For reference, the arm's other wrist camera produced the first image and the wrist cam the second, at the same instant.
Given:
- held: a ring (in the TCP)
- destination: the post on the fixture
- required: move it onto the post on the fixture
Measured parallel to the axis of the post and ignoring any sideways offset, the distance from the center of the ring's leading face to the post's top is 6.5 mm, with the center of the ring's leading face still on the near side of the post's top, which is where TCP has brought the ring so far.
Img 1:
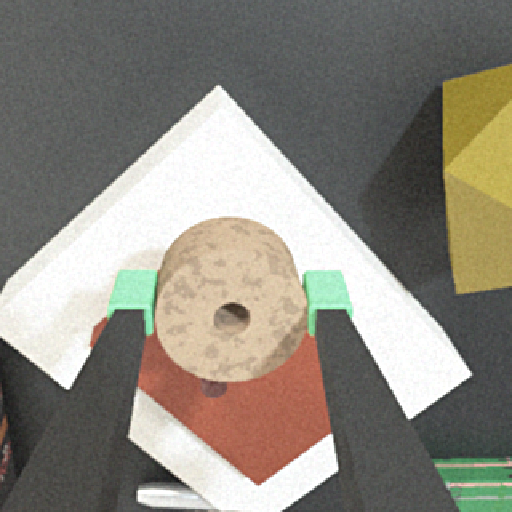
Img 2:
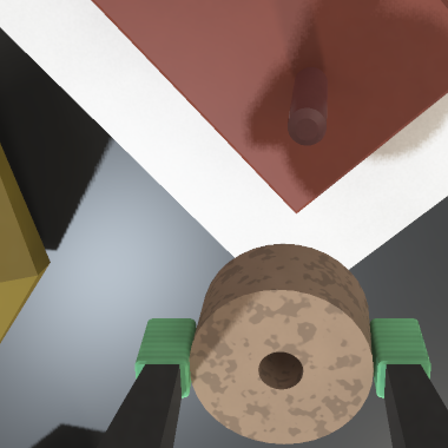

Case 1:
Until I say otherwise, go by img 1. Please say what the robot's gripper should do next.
Shift the ring 6.0 mm to the left and 37.7 mm away from the viewer. Then push it straight on.
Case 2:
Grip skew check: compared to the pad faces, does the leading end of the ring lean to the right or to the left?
Left
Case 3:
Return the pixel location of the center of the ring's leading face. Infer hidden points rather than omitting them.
[228, 278]
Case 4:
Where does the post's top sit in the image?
[214, 390]
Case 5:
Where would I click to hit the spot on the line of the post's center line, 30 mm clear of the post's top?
[218, 466]
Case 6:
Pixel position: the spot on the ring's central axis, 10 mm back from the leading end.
[230, 298]
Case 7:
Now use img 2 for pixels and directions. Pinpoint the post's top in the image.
[306, 129]
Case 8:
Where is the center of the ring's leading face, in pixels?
[285, 318]
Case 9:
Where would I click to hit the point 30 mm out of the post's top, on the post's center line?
[300, 190]
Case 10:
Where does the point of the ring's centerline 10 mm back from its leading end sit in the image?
[283, 344]
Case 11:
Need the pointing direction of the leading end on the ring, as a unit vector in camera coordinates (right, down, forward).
[0.05, -0.47, 0.88]
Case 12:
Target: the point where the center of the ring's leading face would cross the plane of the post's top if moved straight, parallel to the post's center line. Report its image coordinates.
[287, 302]
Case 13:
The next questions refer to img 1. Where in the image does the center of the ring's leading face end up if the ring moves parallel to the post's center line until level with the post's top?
[226, 267]
